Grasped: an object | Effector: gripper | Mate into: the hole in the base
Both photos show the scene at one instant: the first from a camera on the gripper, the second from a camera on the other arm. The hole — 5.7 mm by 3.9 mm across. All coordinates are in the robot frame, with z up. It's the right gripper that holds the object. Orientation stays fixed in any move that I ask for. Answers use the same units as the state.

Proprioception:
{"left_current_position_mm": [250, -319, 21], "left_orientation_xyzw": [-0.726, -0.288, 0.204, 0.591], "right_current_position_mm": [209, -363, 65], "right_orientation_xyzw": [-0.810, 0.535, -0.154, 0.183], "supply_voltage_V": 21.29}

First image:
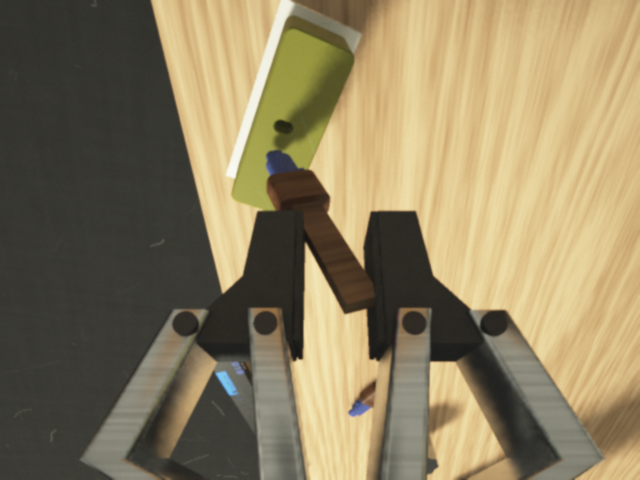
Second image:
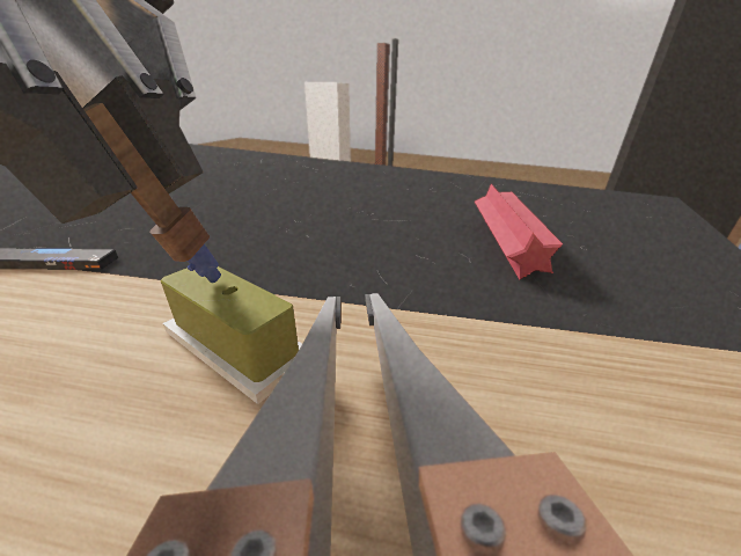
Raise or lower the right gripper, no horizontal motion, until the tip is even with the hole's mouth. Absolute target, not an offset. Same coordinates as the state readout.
[209, -363, 63]
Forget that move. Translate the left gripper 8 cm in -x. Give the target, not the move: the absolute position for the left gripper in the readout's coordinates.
[170, -319, 21]
